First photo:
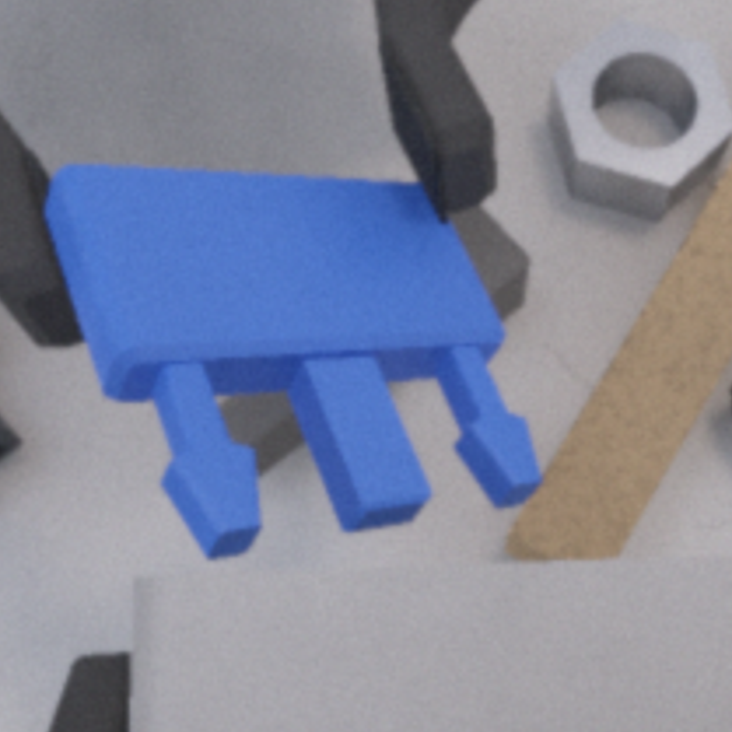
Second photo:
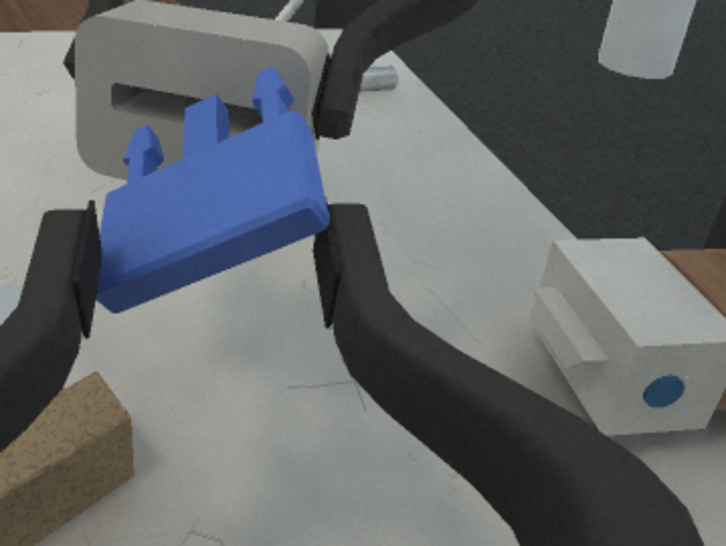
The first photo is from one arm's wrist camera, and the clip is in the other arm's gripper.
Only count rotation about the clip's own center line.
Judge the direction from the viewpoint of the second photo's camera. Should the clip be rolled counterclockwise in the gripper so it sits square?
No
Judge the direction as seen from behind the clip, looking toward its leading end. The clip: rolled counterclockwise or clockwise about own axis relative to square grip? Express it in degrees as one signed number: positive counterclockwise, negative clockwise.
+30
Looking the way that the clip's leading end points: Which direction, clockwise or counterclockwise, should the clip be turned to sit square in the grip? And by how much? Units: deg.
Clockwise, 30°
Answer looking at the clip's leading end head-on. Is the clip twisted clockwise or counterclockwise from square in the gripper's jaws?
Clockwise
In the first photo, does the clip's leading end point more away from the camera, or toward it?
Toward
